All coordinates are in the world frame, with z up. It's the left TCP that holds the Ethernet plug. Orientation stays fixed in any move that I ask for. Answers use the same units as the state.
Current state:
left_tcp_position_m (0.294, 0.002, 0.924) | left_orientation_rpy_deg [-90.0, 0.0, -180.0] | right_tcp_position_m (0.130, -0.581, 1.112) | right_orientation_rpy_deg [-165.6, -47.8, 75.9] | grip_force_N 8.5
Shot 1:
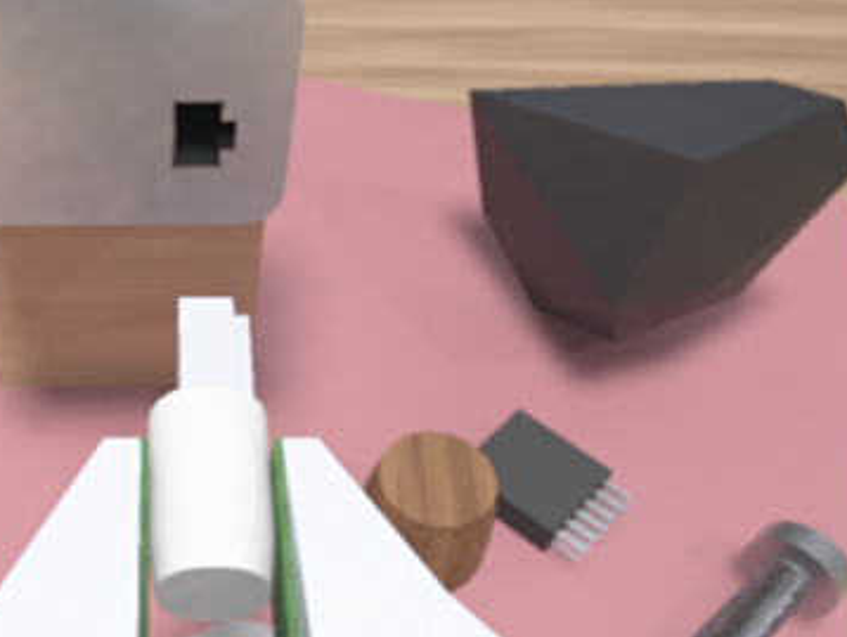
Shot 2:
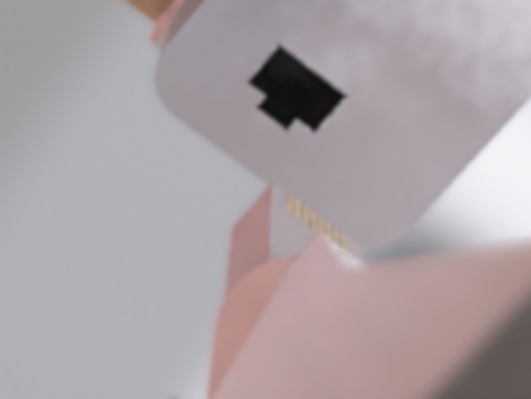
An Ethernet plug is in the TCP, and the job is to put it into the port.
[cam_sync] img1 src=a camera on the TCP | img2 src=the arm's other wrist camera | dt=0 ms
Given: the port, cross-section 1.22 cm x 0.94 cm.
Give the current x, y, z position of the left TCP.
(0.294, 0.002, 0.924)

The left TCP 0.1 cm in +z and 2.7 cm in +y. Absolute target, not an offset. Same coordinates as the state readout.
(0.294, 0.029, 0.925)
